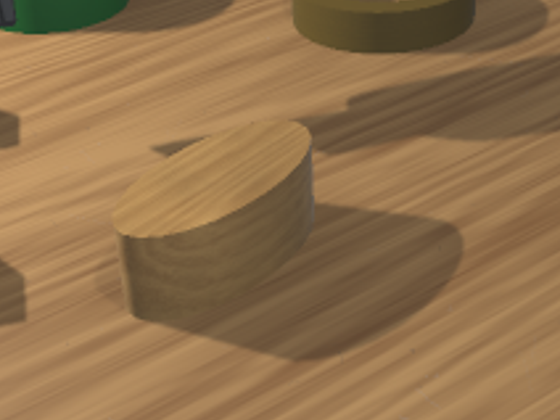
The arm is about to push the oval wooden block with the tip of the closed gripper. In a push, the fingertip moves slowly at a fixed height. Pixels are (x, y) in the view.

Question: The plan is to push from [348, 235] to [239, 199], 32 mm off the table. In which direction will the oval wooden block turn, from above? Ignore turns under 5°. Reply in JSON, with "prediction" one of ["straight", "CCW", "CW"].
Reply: {"prediction": "straight"}
